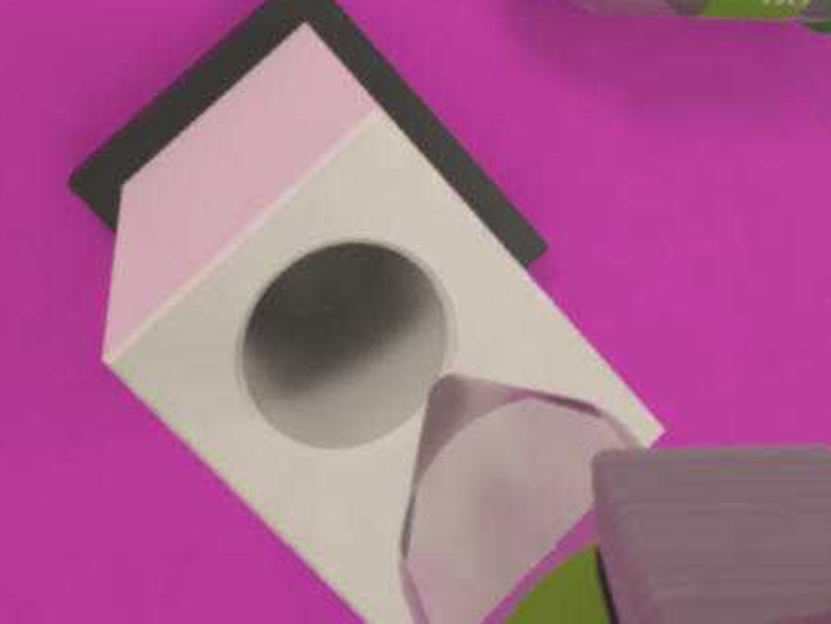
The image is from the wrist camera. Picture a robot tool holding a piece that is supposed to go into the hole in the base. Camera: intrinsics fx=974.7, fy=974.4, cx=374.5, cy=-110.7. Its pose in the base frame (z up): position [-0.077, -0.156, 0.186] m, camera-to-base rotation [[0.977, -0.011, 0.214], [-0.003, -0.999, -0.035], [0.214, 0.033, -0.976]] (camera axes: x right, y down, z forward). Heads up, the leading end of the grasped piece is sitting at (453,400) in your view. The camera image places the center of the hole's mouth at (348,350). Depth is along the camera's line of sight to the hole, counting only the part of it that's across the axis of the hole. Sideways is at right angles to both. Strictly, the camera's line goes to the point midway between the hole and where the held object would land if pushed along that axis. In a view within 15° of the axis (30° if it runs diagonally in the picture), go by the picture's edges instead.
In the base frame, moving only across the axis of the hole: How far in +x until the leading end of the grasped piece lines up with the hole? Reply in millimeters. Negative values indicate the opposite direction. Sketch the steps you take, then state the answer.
Move right ≈ -8.5 mm, along [0.92, 0.40, 0.00]
Move away from the camera ≈ -3.9 mm, along [0.40, -0.92, 0.00]
x: -8.5 × 0.92 + -3.9 × 0.4 = -9.4 mm
So: -9.4
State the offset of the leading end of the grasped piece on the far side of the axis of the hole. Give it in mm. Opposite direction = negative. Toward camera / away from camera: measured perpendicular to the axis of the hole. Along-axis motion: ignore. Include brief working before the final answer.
Leading end at (453,400), hole at (348,350)
Gap along the axis ≈ 13.2 mm
Pushed straight in, it lands at (422,343)
Its miss has a component of 29.7 px away from the camera
Scale that way ≈ 7.63 px/mm
Offset = 29.7 / 7.63 = 3.9 mm
So: 3.9
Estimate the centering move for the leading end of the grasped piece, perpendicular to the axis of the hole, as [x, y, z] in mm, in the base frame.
[-9.3, 0.2, 0.0]
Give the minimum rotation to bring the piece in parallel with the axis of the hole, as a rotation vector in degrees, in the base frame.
[0, -2, 0]
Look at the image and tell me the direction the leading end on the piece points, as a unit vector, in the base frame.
[-0.03, -0.01, -1.00]
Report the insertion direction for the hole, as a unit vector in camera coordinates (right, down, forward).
[-0.21, -0.03, 0.98]
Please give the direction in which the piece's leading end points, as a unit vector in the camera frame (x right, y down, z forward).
[-0.24, -0.03, 0.97]
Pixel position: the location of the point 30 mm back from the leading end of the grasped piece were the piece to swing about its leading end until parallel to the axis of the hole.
(561,601)
